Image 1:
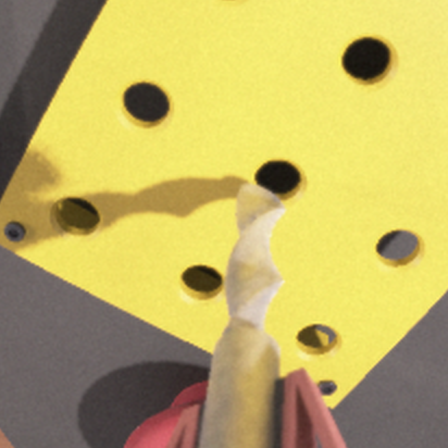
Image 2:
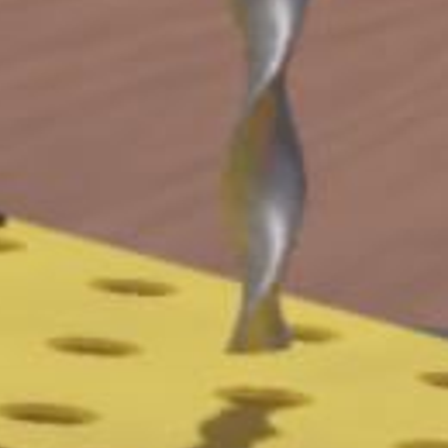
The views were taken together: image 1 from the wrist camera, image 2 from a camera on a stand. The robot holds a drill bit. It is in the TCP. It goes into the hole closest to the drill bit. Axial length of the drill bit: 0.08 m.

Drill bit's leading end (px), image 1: (261, 198)
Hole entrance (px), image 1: (277, 183)
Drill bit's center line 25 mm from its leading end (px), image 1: (254, 273)
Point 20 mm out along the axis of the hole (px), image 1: (277, 242)
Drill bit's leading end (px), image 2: (259, 349)
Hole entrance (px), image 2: (263, 397)
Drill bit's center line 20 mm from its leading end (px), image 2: (263, 164)
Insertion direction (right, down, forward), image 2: [-0.09, 0.97, 0.20]
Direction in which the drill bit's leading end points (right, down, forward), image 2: [-0.04, 0.97, 0.22]
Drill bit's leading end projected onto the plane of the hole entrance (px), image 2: (255, 401)
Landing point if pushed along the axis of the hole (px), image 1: (262, 183)
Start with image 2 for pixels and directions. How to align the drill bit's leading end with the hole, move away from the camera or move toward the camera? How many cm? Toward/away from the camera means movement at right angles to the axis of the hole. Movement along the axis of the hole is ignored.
Away, 0.28 cm
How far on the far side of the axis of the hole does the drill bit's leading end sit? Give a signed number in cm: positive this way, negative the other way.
-0.28
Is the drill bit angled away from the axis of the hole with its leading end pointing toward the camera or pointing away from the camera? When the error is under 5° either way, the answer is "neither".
neither
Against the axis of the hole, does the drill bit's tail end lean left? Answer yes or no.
Yes
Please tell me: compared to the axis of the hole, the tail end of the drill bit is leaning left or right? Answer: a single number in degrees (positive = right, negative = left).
-3.0
